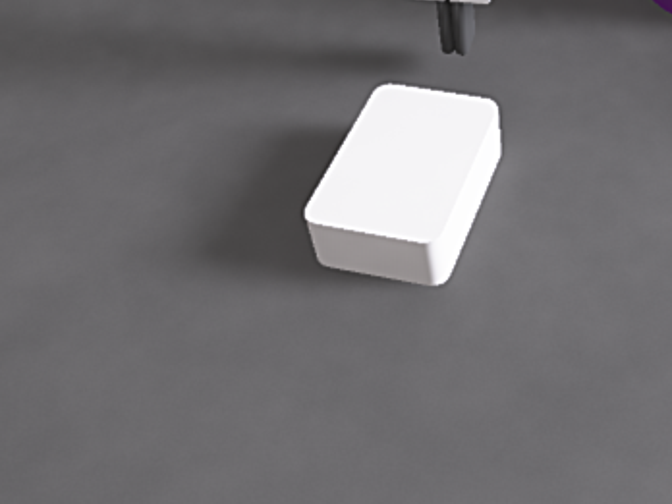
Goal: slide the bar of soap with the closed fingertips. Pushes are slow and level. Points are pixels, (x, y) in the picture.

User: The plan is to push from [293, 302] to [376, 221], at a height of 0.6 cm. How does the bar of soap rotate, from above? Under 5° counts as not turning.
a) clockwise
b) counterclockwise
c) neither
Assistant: c
